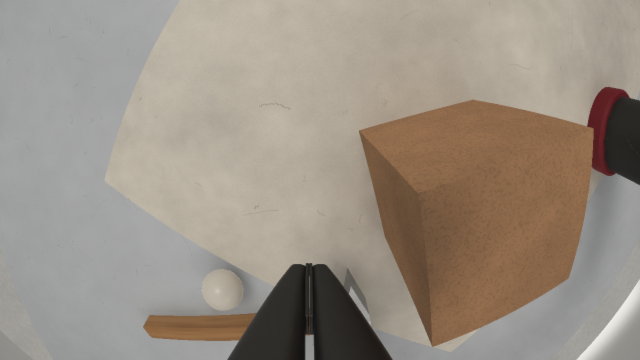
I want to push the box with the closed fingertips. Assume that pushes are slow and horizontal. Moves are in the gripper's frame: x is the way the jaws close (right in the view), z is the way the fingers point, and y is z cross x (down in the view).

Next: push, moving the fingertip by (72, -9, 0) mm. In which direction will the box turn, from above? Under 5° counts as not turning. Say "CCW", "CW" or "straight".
CCW

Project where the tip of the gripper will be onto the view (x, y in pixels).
(444, 253)

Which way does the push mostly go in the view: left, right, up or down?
right

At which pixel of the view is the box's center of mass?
(466, 200)
